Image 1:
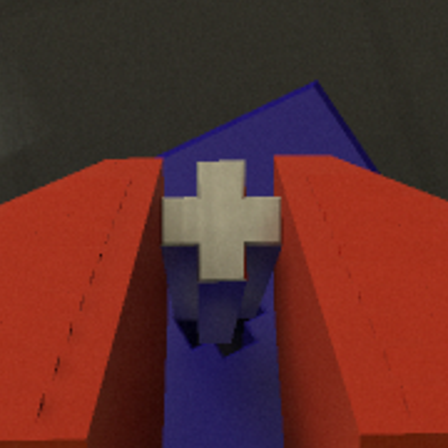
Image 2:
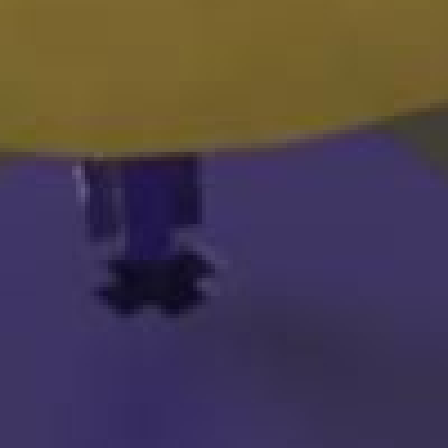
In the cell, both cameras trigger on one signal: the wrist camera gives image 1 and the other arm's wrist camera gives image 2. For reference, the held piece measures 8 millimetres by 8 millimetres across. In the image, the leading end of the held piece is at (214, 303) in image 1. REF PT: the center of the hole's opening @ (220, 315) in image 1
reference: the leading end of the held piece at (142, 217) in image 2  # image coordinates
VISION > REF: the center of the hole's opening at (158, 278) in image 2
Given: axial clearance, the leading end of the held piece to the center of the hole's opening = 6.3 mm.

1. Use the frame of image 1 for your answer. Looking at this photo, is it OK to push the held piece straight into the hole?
Not yet. Swing the held piece's tail end 16° away from the camera, pivoting on its tip. Twist it 28° counterclockwise, as seen from its tail end. Shift the held piece 1 mm right and 1 mm away from the camera. Then guide it straight in.
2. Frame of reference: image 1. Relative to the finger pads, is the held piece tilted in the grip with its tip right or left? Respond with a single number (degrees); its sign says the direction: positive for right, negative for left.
-1
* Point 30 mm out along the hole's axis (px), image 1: (226, 181)
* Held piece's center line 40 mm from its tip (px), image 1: (220, 239)
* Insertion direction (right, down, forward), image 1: [-0.02, 0.39, 0.92]
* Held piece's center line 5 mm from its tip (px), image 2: (138, 171)
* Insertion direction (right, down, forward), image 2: [0.06, 0.81, 0.58]
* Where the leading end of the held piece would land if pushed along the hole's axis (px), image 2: (151, 290)
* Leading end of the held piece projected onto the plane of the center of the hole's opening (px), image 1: (213, 326)
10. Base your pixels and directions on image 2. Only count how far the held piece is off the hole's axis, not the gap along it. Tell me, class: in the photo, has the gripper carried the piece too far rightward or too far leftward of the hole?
It has carried it too far leftward.
